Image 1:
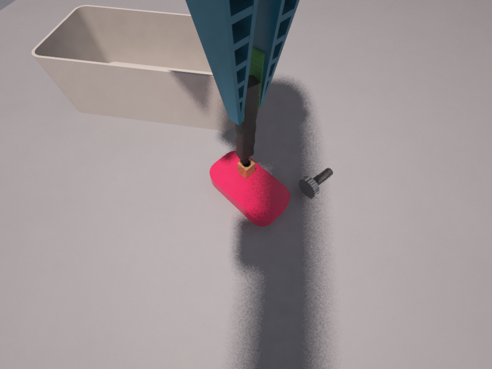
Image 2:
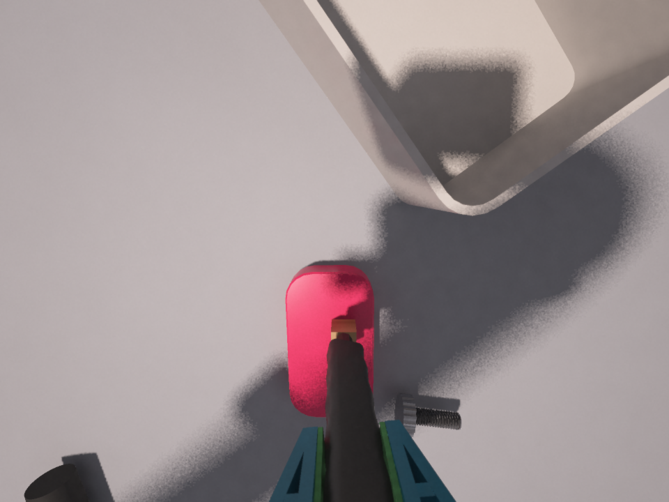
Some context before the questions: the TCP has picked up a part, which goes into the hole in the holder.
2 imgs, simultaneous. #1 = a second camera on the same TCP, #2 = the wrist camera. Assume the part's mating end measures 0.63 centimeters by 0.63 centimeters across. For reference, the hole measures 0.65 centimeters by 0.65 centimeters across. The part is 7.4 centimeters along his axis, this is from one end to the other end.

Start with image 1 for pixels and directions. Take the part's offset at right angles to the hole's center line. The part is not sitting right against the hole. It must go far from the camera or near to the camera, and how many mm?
Near to the camera, by 1.6 mm.
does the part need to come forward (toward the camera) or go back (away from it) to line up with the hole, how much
forward, 1.6 mm
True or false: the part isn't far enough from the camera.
False
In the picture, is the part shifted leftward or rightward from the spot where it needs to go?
It's shifted leftward.
